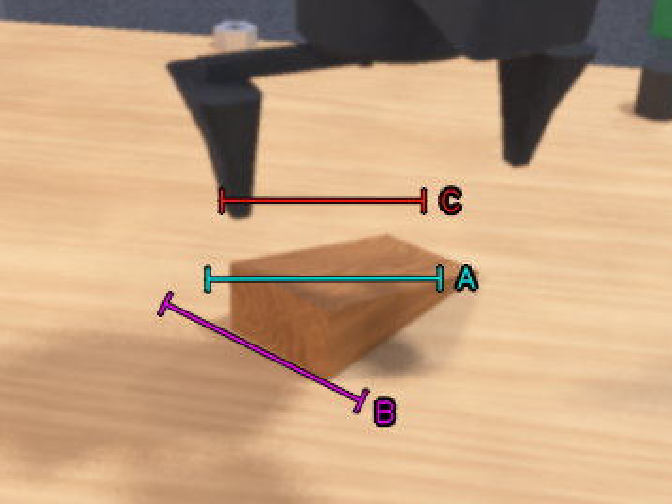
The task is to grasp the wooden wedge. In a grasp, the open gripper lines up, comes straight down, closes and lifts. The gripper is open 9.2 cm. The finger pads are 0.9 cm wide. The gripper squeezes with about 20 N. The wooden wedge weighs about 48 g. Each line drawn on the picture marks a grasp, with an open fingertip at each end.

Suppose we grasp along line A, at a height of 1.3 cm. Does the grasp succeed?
No
